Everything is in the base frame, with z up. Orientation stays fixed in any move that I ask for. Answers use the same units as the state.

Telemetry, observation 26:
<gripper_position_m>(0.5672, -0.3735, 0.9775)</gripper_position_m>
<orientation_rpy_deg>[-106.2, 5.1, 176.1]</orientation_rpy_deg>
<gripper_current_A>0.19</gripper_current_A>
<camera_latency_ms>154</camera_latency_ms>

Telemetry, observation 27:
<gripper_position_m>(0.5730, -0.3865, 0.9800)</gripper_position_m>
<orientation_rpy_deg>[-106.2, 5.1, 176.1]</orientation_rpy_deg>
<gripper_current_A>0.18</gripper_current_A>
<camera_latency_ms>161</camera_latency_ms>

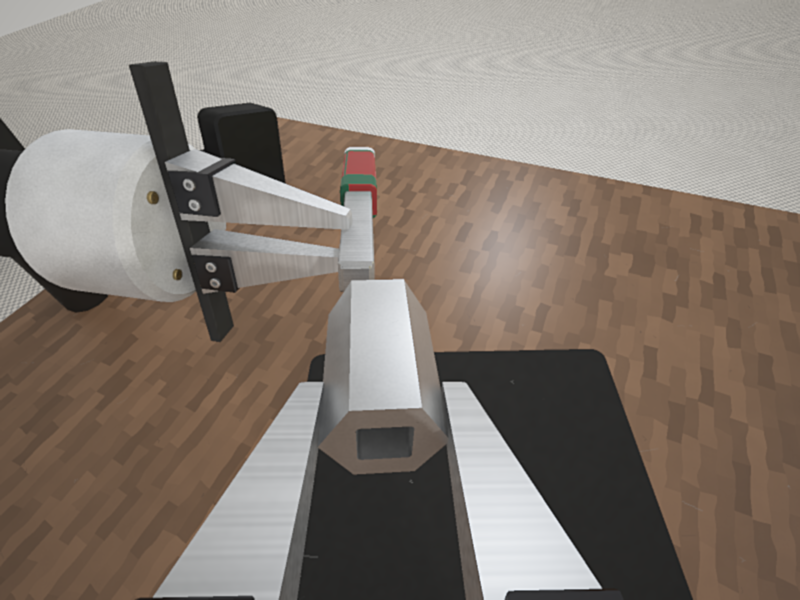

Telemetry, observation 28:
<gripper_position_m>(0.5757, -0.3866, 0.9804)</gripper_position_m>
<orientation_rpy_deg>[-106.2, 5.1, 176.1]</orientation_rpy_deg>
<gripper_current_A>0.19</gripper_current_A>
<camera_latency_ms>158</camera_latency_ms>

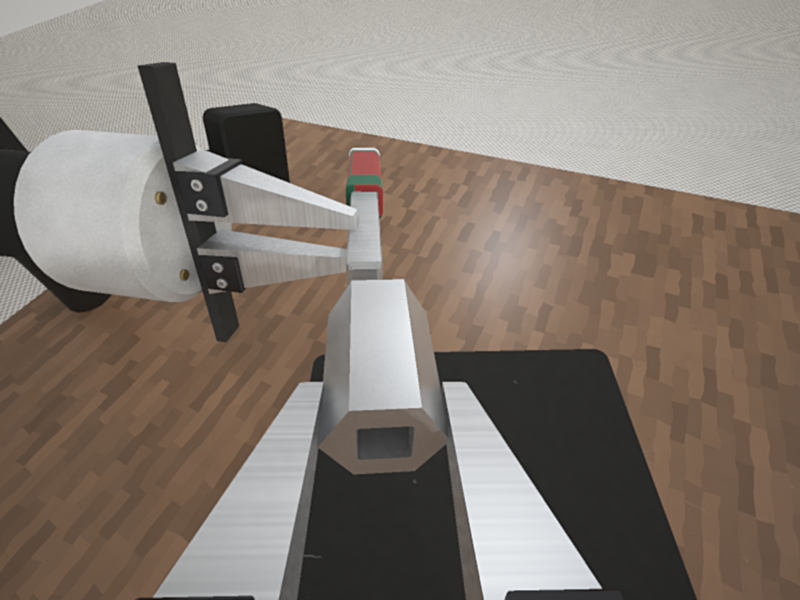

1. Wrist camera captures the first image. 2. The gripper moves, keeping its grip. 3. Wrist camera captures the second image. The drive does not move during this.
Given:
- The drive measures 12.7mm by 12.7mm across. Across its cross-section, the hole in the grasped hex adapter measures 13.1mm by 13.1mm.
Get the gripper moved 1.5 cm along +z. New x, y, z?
(0.5757, -0.3866, 0.9954)
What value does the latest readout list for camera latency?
158 ms
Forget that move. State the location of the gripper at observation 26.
(0.5672, -0.3735, 0.9775)
